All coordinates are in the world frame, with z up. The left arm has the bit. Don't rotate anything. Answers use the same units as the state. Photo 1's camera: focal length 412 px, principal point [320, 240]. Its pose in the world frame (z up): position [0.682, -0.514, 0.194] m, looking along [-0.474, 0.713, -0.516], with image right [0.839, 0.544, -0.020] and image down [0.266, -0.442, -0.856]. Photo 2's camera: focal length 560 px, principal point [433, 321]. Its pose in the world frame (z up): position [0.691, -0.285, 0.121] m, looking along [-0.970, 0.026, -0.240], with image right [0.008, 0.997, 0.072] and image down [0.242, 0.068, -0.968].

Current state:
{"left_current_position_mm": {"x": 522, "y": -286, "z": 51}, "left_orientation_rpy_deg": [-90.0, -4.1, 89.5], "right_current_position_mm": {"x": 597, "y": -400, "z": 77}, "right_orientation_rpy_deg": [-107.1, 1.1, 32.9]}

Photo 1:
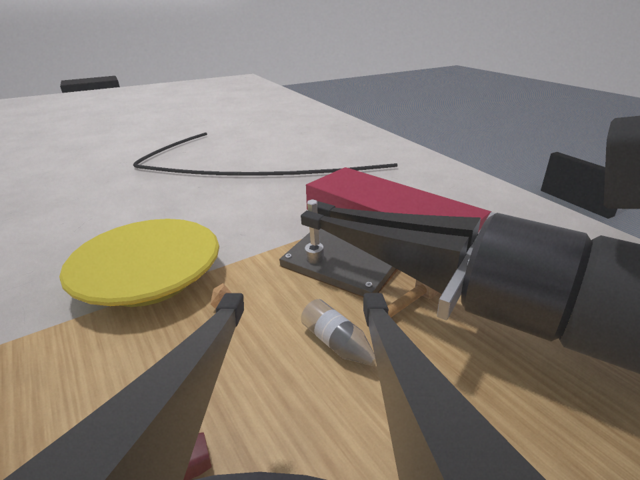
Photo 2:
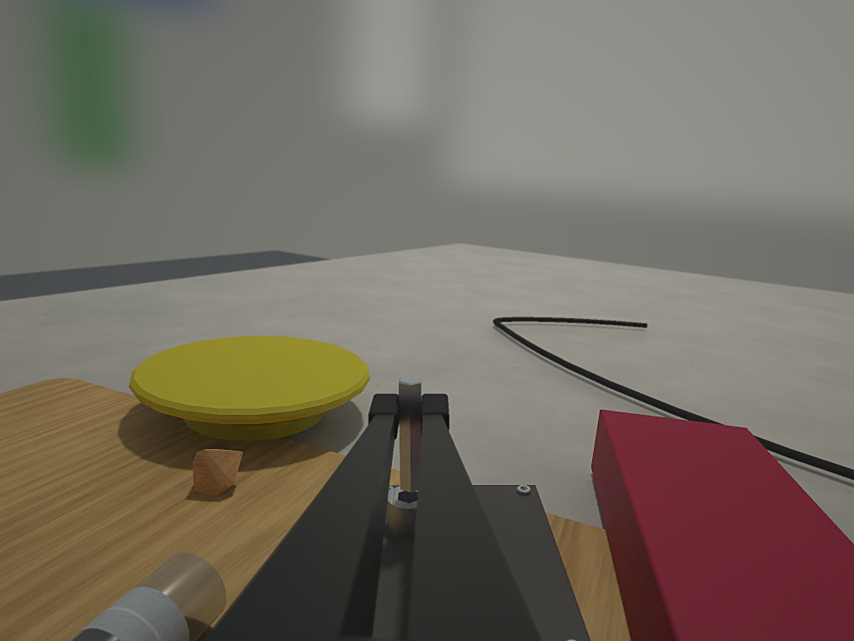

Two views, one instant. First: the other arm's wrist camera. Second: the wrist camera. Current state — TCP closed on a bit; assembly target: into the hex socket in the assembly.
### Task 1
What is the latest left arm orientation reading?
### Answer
[-90.0, -4.1, 89.5]

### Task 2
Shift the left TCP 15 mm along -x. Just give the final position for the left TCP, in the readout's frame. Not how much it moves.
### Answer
{"x": 507, "y": -286, "z": 51}
